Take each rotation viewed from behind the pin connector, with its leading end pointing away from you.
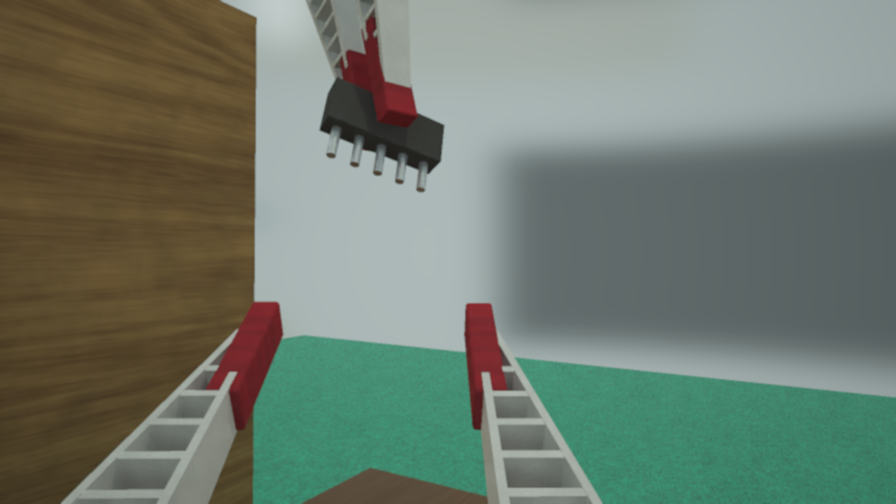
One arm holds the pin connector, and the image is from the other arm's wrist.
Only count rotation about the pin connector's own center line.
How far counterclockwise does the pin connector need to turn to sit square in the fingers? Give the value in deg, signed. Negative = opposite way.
5
